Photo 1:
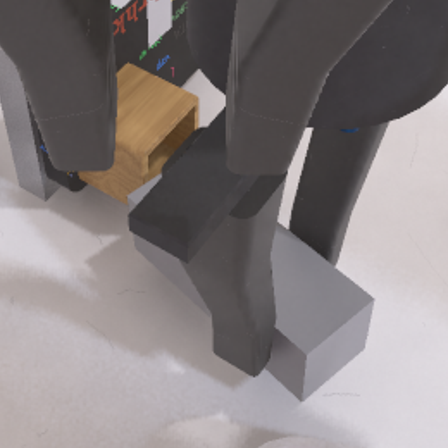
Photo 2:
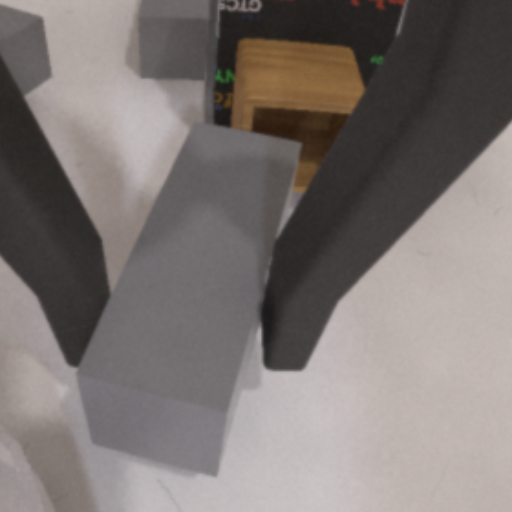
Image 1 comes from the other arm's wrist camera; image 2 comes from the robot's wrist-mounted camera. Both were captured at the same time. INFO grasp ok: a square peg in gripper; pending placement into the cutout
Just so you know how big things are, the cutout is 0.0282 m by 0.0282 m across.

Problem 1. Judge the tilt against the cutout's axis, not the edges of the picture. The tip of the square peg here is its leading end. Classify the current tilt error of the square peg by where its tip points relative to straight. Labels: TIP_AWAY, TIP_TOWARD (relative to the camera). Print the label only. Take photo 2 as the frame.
TIP_AWAY
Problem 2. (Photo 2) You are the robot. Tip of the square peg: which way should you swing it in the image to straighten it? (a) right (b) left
b
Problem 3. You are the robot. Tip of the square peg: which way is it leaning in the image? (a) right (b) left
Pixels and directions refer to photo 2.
a
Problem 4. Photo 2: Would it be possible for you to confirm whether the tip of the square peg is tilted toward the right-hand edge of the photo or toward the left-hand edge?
It is tilted toward the right-hand edge.
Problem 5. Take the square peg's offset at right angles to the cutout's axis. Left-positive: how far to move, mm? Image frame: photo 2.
-16 mm
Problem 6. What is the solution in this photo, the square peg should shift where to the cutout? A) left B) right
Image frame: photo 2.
B
